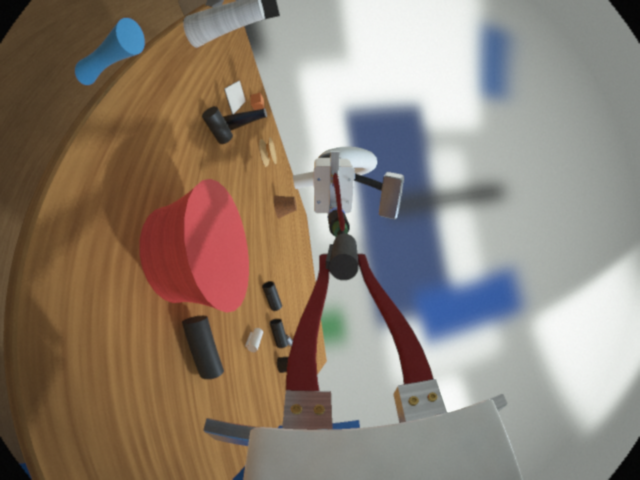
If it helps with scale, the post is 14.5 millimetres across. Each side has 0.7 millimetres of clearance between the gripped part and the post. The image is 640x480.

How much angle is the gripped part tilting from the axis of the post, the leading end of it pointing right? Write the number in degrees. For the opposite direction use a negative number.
6

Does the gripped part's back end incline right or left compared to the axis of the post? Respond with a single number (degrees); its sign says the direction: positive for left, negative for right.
6

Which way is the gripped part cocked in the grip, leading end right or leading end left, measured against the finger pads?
Right

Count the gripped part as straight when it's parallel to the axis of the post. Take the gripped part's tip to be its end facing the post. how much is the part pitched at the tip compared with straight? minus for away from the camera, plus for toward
-4°

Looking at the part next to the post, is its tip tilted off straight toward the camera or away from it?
Its tip is tilted off away from the camera.

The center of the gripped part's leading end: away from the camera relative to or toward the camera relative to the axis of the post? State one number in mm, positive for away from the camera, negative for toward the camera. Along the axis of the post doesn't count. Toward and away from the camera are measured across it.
-2.3

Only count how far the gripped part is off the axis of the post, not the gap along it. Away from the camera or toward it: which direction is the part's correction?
Away from the camera.
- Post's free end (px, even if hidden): (342,237)
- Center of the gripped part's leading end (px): (344,244)
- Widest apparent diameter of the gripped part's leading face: 23 px
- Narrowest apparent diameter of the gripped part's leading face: 22 px
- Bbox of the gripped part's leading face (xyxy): [333, 233, 356, 255]
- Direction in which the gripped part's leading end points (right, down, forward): [0.12, -0.33, 0.94]
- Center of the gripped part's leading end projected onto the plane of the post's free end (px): (342,234)
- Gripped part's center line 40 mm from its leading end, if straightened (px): (351,269)
